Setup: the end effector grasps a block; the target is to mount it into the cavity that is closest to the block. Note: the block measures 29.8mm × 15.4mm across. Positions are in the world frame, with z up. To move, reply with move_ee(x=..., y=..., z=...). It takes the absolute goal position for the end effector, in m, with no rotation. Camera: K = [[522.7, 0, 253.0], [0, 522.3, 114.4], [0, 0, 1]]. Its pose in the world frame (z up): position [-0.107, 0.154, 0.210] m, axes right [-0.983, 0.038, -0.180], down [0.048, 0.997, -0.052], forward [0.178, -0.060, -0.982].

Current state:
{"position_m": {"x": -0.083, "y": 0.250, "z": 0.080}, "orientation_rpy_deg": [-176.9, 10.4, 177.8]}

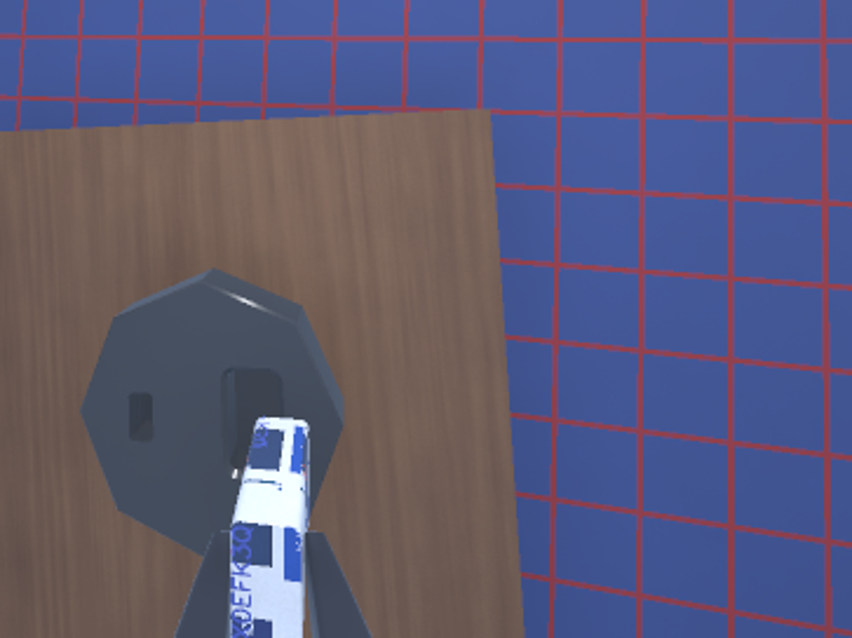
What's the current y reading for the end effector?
0.250 m
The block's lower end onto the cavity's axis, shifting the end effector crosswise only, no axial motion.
move_ee(x=-0.072, y=0.244, z=0.080)
